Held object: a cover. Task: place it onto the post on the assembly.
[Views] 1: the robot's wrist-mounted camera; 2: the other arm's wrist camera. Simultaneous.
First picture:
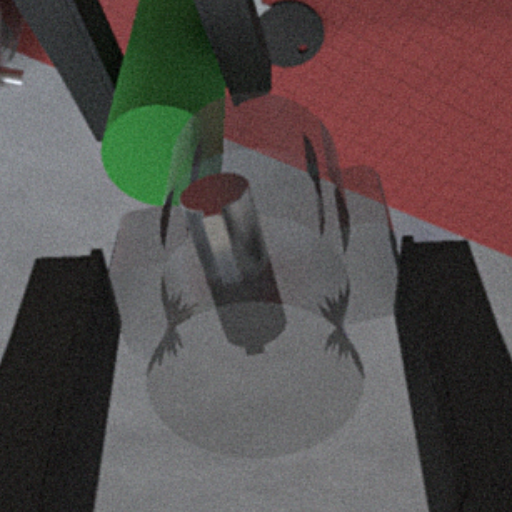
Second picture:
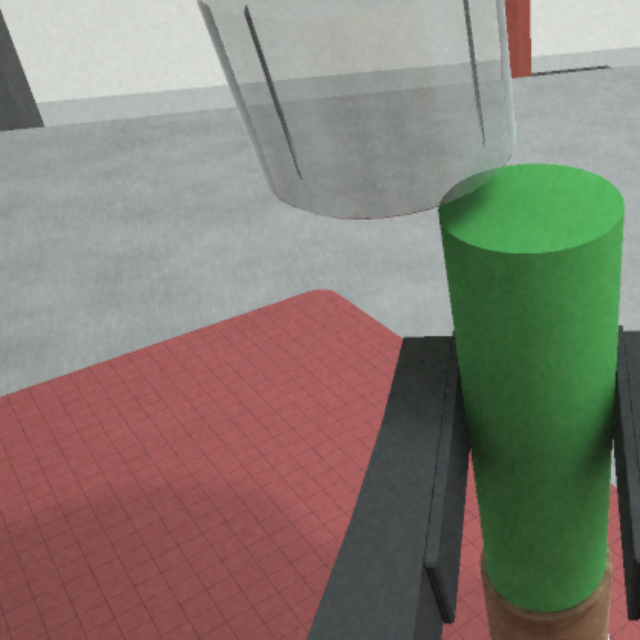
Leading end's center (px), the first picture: (255, 169)
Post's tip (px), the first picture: (162, 158)
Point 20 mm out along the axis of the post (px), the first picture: (149, 244)
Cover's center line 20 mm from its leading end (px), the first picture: (255, 248)
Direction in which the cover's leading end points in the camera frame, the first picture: [-0.03, -0.59, 0.80]
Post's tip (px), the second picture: (531, 204)
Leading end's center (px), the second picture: (391, 148)
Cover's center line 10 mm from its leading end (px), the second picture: (367, 44)
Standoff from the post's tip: 4.4 mm
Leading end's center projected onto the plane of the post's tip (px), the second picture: (398, 190)
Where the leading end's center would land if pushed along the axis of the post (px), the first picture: (255, 153)
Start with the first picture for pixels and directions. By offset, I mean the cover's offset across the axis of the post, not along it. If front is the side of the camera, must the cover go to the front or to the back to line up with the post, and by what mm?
To the back, 2.4 mm.
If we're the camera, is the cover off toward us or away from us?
toward us
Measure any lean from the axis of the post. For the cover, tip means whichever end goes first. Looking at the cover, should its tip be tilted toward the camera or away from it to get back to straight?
toward
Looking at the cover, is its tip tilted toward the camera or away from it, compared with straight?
away
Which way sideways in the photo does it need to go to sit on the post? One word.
left
